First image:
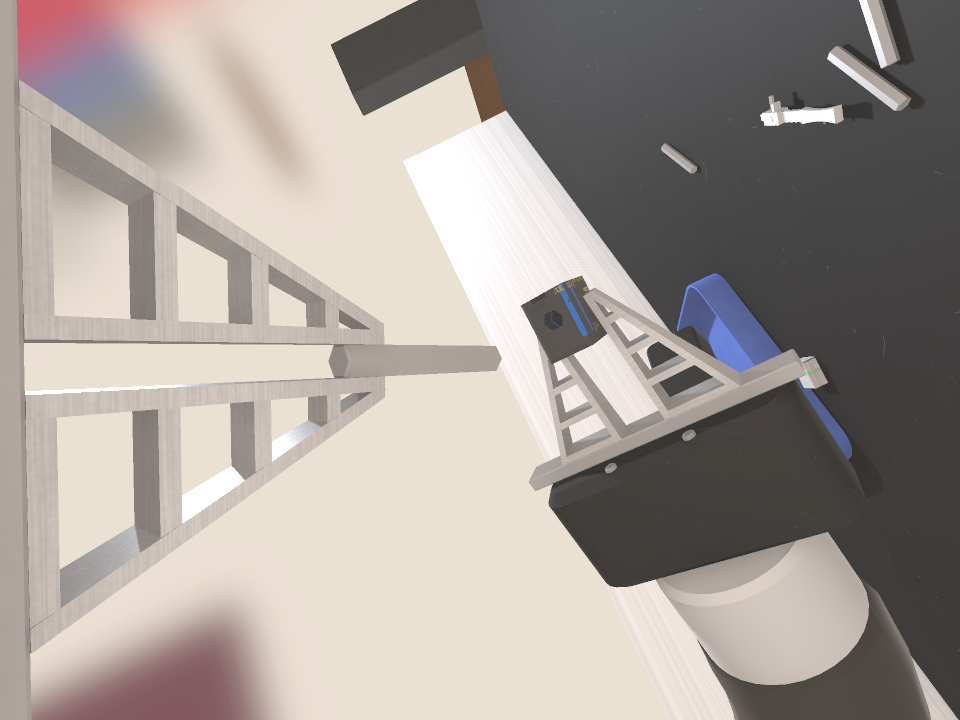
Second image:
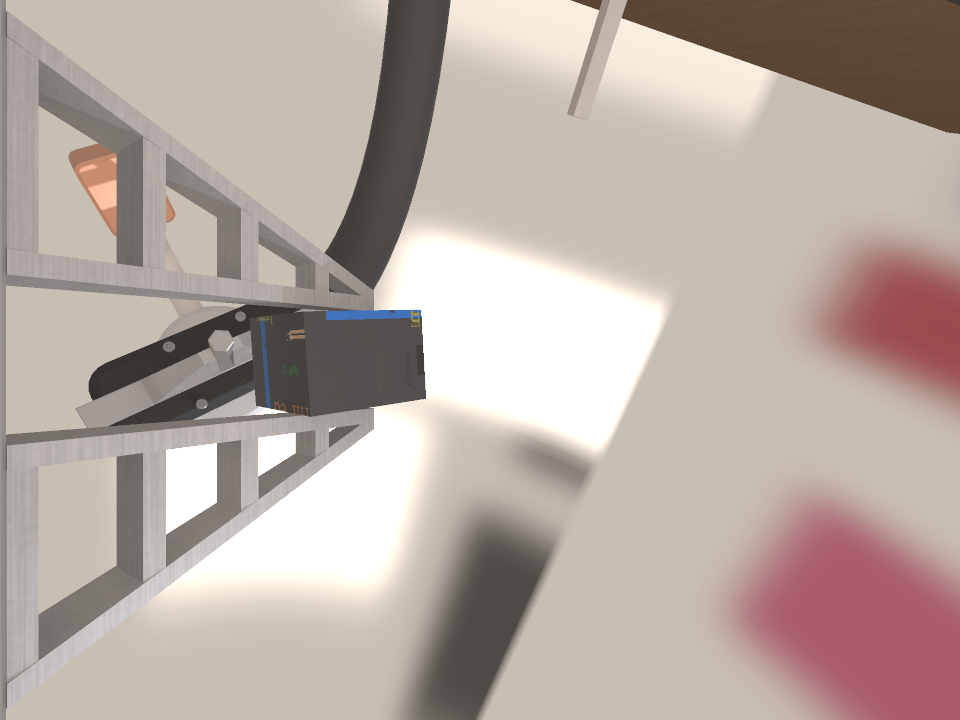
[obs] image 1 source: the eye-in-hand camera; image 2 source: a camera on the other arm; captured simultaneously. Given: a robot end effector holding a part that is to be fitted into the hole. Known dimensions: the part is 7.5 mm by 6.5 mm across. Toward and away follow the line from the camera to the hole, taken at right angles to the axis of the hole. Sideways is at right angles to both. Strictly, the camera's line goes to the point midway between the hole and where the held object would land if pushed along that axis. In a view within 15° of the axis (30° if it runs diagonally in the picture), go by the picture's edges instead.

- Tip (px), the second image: (221, 340)
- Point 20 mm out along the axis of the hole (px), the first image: (533, 330)
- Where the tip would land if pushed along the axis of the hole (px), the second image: (308, 336)
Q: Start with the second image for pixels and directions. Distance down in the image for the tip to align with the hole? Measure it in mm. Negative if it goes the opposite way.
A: 4.4
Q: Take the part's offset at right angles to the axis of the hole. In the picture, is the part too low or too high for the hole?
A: It's too high in the picture.
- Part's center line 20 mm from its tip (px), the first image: (438, 359)
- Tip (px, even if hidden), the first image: (491, 358)
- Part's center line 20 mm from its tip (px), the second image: (221, 345)
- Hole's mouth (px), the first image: (553, 320)
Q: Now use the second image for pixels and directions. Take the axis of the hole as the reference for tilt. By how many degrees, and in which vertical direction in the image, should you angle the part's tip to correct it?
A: 4° down
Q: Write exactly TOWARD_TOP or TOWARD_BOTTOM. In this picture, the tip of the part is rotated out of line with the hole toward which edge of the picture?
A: TOWARD_TOP
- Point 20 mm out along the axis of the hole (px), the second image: (280, 355)
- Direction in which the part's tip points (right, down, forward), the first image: [0.63, -0.01, 0.77]
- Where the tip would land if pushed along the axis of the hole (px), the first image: (565, 318)
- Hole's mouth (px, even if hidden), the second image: (315, 355)
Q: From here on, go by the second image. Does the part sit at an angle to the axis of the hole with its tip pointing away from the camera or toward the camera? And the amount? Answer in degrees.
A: Toward, 17°
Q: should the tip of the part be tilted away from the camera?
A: yes
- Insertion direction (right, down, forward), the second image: [0.68, 0.01, -0.74]
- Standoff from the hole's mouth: 61.5 mm
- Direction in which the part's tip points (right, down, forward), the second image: [0.43, -0.06, -0.90]
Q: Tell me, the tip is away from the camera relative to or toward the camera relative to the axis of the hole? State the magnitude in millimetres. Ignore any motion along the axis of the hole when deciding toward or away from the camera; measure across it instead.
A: Toward, 1.5 mm
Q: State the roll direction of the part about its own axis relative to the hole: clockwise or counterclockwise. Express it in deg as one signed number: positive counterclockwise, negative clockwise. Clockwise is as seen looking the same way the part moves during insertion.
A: -22
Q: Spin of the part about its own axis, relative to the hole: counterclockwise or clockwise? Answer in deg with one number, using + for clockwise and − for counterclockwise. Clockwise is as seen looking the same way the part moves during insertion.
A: 22
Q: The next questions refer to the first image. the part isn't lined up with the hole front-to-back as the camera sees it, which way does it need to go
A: back, away from the camera
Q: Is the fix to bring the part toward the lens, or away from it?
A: Away from the lens, 4.4 mm.
